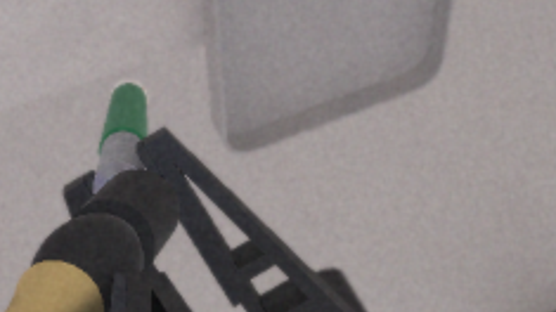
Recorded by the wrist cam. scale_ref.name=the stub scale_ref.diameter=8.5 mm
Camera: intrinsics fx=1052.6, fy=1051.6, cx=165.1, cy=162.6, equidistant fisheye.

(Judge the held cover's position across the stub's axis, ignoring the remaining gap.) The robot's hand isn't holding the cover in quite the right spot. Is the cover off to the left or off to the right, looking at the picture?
It's off to the right.
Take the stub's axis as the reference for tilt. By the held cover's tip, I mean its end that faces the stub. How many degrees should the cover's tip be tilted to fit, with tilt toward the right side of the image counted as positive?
-15°
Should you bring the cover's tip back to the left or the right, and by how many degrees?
The left, 15°
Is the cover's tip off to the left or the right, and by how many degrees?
The right, 15°
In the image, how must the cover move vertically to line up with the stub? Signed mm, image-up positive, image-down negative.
+1 mm
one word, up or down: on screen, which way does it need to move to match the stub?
up
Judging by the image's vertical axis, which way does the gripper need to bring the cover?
Up
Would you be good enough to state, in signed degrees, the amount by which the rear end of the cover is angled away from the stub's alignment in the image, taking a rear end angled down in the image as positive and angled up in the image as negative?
+5°
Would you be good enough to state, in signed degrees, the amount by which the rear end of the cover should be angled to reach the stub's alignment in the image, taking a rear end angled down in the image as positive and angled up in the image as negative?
-5°
